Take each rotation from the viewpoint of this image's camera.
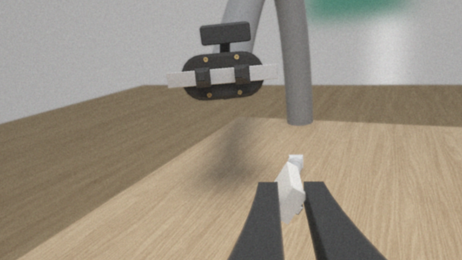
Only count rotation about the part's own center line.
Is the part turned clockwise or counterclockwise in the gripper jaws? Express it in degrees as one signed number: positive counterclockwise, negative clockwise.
-32
